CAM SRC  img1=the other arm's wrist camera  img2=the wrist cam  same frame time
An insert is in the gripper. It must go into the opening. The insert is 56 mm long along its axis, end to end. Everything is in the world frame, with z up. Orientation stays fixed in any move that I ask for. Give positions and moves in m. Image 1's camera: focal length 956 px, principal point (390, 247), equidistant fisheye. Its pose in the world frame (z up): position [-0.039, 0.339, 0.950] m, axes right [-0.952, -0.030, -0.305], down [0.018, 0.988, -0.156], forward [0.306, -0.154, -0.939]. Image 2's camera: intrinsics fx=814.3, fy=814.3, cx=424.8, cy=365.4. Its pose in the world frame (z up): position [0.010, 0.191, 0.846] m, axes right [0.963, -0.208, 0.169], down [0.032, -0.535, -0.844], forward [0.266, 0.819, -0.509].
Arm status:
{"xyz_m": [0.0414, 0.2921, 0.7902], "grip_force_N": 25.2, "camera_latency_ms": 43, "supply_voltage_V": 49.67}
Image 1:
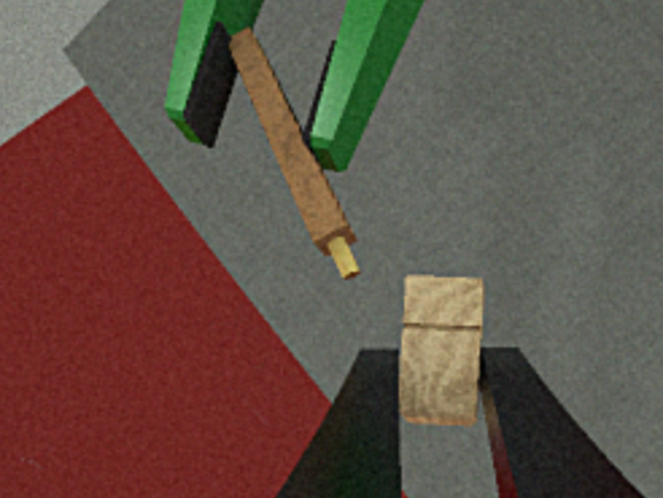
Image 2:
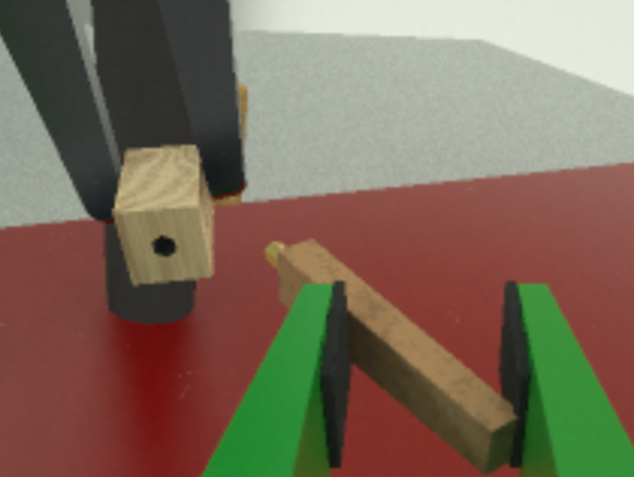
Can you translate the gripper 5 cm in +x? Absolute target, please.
[0.0914, 0.2921, 0.7902]
